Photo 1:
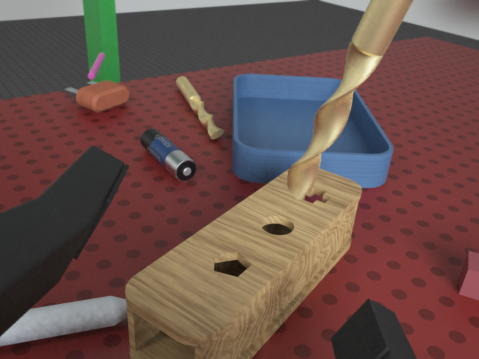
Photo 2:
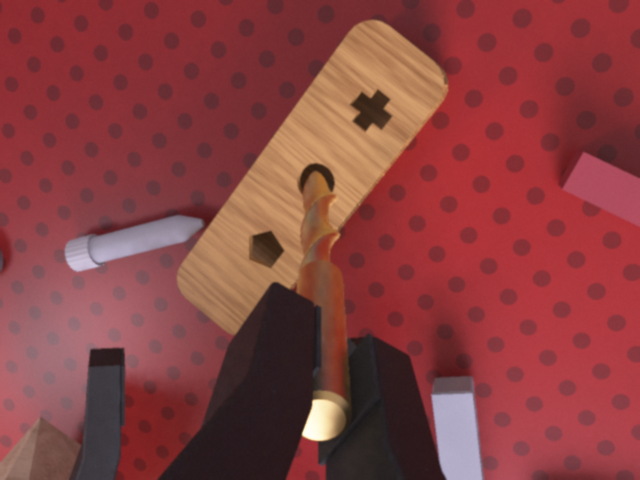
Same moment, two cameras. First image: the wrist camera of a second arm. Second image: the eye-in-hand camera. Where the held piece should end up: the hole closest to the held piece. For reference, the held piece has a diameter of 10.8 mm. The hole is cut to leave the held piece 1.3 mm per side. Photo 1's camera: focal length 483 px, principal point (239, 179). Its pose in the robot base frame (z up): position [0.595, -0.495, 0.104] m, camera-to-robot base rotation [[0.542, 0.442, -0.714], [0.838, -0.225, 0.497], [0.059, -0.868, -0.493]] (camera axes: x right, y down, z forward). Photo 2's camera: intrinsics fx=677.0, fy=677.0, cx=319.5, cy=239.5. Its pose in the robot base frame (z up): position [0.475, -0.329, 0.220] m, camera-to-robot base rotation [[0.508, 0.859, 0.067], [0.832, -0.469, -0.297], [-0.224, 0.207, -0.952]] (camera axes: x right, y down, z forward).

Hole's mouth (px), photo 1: (277, 225)
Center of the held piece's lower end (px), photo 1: (294, 189)
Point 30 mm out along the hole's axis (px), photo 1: (285, 158)
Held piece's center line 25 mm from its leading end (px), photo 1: (319, 141)
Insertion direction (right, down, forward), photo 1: [-0.06, 0.87, 0.49]
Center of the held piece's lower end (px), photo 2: (319, 186)
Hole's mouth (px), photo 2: (315, 182)
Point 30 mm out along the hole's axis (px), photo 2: (293, 194)
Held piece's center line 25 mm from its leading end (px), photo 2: (319, 216)
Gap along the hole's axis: 16.2 mm
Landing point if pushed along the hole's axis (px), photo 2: (330, 179)
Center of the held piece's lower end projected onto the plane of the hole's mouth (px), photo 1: (289, 224)

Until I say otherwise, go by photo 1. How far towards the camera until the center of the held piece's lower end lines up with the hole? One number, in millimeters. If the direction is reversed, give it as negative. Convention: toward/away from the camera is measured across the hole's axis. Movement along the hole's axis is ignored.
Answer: 1.9

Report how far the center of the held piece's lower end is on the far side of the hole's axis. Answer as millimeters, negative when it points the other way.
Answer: 1.9

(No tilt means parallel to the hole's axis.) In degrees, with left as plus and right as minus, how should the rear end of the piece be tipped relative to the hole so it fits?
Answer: +15°

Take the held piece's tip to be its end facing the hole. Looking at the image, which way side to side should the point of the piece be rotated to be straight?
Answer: Right

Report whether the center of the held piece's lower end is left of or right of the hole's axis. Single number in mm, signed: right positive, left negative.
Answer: 4.9

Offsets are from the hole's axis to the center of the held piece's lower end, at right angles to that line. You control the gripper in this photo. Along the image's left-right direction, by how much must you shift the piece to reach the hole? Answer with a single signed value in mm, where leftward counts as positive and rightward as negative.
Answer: +4.9 mm

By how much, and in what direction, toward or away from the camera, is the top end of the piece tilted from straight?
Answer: 11° toward the camera

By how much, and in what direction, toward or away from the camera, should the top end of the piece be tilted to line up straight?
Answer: 11° away from the camera
